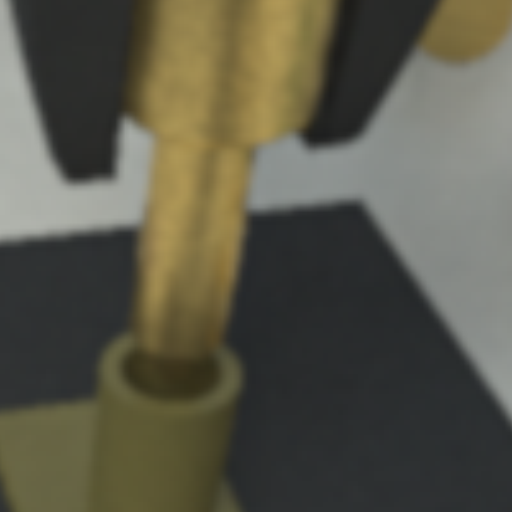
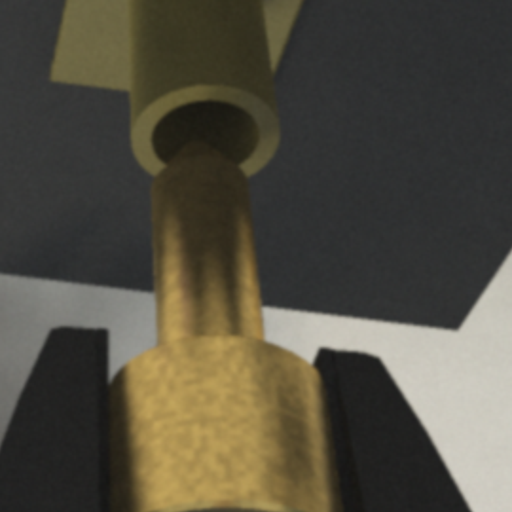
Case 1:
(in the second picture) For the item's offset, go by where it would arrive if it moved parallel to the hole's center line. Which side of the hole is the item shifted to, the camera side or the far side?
The far side, 1.3 mm.
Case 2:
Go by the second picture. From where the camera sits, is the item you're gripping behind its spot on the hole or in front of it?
Behind
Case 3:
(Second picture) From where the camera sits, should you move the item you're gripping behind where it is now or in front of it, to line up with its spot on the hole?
In front
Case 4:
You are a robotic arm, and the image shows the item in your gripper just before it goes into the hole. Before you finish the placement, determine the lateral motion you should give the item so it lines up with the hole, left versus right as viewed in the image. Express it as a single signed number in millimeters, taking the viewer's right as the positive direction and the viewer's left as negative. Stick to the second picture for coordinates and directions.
+1.0 mm
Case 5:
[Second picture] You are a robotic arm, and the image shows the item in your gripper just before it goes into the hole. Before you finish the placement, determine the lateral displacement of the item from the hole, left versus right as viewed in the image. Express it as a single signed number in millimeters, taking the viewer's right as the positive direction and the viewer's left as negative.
-1.0 mm
